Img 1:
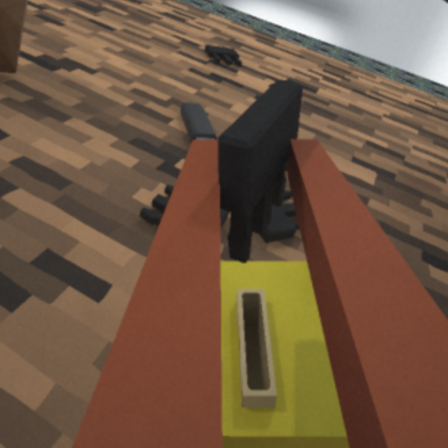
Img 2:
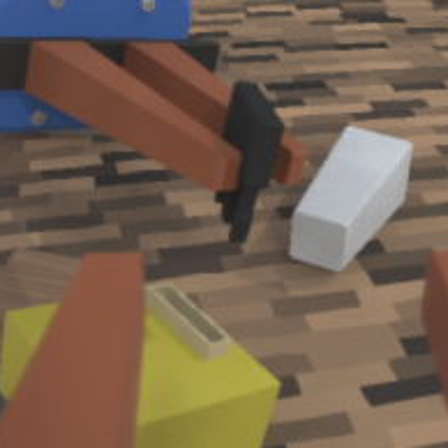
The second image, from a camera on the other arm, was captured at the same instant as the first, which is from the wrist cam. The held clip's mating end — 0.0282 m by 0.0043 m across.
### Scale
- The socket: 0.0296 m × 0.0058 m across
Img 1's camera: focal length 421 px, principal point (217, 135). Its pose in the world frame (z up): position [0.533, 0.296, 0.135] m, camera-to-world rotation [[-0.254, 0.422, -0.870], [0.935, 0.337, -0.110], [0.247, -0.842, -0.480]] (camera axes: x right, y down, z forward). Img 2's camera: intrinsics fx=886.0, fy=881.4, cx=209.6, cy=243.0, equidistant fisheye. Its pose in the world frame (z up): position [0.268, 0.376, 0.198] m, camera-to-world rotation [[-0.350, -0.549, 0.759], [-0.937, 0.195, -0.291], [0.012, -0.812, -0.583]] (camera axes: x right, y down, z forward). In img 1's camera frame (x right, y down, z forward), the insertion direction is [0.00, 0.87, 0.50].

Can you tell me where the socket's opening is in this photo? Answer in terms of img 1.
(254, 335)
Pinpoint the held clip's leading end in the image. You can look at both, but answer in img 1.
(258, 227)
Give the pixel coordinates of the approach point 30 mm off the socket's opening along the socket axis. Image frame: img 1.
(260, 257)
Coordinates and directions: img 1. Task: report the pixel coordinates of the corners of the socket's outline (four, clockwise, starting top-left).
(241, 292), (260, 292), (271, 390), (247, 390)
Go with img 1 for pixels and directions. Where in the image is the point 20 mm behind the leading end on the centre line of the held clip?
(262, 161)
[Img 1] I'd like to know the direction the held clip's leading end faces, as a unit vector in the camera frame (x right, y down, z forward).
[0.01, 0.86, 0.51]
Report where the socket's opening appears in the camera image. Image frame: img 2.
(188, 312)
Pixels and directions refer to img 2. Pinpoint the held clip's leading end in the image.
(229, 220)
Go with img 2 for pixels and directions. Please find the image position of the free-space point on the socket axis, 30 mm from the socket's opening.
(210, 220)
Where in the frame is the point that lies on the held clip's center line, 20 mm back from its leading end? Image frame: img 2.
(246, 151)
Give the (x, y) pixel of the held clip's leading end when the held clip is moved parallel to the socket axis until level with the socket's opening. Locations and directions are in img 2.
(203, 325)
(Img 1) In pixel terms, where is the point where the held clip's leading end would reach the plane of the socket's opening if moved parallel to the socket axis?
(252, 314)
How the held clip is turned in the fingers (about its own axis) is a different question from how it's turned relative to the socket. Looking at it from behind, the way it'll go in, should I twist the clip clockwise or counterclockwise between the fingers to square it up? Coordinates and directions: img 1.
counterclockwise
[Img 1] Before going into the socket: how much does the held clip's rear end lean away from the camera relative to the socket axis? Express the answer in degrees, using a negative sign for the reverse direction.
-1
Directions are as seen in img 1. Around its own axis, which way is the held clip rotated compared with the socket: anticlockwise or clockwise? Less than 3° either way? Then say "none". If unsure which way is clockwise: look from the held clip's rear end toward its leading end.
clockwise
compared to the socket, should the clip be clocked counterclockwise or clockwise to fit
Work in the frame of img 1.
counterclockwise
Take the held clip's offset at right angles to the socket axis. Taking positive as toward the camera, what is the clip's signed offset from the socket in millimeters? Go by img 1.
-6.7 mm
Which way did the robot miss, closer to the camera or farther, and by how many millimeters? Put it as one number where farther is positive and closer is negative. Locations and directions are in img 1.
+6.7 mm
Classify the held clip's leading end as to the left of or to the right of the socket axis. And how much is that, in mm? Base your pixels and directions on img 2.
4.8 mm right
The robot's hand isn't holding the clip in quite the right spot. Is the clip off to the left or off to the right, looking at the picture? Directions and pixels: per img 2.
It's off to the right.
